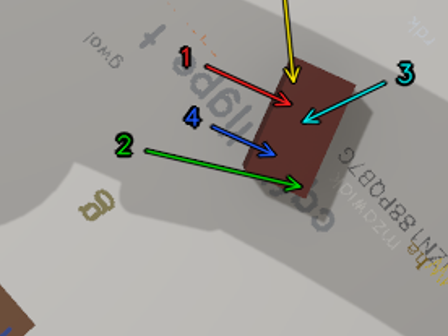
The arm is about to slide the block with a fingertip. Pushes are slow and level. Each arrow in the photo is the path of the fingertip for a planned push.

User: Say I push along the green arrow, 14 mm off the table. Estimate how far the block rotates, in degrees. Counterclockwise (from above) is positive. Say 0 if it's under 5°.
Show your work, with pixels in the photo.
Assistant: The push goes from [146, 150] to [299, 186].
In the photo, it goes mostly right.
The center of mass is at [298, 125].
The push's line passes below the center of mass.
Pushing right, below the center of mass, turns it counterclockwise.
Answer: 45
